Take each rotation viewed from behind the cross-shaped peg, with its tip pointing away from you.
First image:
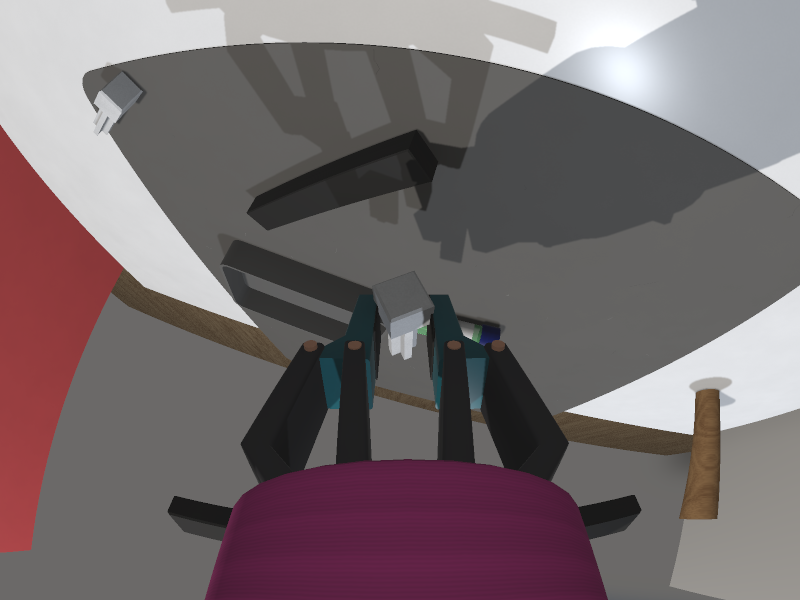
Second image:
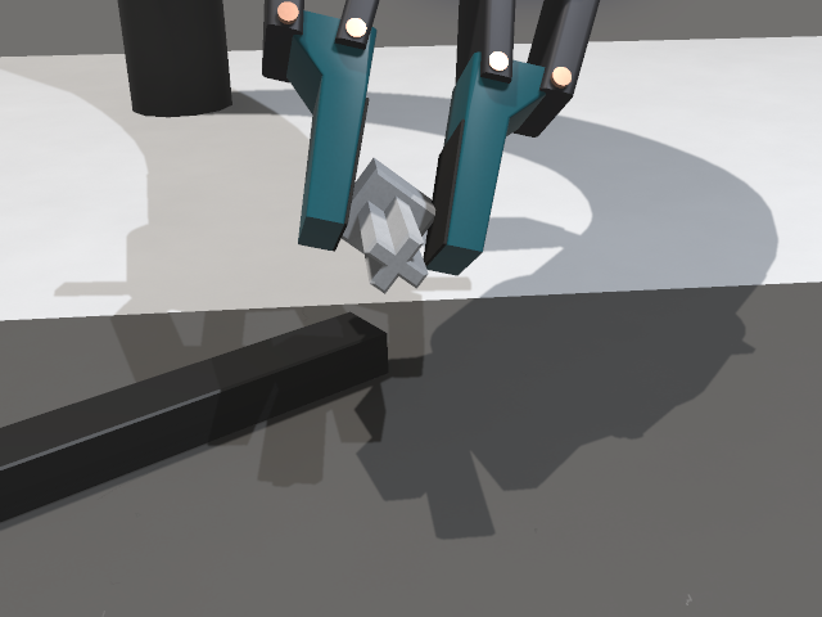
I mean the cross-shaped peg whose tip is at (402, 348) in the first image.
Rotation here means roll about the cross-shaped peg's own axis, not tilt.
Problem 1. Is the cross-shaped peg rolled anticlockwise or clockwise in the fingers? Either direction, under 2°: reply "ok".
Anticlockwise
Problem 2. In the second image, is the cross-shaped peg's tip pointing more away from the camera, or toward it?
Toward
